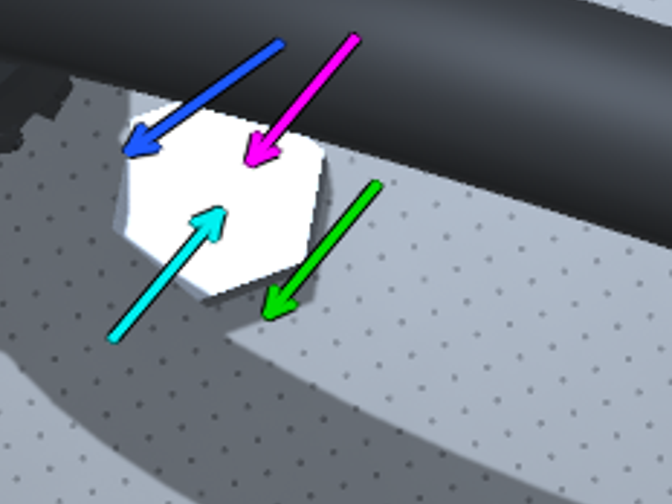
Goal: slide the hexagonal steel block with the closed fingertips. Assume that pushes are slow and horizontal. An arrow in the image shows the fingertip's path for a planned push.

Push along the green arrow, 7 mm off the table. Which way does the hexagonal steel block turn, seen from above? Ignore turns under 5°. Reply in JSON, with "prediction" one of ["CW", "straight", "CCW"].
{"prediction": "CW"}
